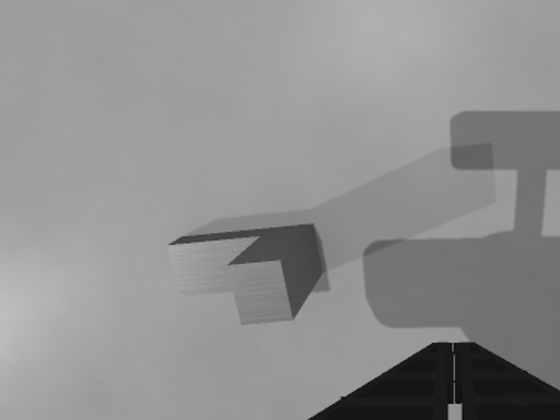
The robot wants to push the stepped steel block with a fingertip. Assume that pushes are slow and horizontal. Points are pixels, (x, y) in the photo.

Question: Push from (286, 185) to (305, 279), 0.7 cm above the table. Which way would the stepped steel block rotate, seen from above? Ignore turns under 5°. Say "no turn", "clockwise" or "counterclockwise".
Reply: clockwise
